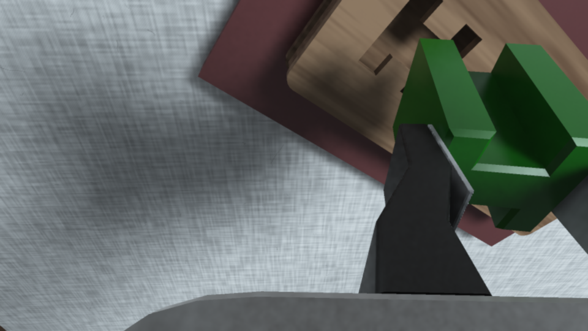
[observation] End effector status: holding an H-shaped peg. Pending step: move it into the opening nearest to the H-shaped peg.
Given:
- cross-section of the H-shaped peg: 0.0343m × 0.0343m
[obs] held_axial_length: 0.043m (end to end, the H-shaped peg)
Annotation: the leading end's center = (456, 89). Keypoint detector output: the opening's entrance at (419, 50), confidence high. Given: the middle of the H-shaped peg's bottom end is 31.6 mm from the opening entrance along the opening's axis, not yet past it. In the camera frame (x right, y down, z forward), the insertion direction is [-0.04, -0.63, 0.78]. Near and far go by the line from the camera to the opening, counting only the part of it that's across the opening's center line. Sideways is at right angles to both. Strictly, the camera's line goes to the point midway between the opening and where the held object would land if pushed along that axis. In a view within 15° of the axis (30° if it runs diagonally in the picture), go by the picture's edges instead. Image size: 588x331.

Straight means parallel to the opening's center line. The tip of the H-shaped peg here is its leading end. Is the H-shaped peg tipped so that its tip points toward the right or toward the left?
Its tip points toward the right.
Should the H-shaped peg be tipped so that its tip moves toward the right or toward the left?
Its tip should move toward the left.
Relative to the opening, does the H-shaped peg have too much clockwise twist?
No.
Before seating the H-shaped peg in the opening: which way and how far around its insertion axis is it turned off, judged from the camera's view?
counterclockwise 35°
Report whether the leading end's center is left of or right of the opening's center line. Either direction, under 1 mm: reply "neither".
neither
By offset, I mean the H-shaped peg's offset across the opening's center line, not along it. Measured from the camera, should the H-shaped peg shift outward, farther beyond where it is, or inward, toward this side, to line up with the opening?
Inward
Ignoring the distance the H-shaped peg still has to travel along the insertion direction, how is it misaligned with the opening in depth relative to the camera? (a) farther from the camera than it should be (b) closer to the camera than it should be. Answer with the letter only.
a
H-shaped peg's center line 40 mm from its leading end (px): (492, 179)
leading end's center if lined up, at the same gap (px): (452, 85)
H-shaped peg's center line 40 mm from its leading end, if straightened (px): (528, 164)
